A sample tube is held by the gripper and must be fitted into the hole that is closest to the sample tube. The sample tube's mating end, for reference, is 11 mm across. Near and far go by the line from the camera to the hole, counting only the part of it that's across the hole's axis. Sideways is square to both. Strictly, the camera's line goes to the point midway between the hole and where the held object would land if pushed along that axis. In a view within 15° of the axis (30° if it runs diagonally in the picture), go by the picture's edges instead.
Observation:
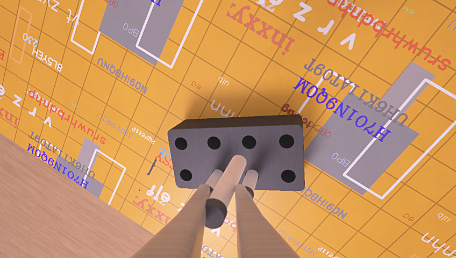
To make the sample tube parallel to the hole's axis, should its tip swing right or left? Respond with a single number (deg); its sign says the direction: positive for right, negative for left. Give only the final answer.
0
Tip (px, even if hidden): [239, 161]
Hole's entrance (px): [249, 142]
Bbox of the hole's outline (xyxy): [241, 135, 256, 149]
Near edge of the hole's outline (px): [252, 136]
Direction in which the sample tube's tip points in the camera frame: [0.23, -0.28, 0.93]
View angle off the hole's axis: 21°
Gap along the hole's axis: 43.4 mm
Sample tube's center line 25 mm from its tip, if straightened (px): [231, 177]
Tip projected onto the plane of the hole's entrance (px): [249, 141]
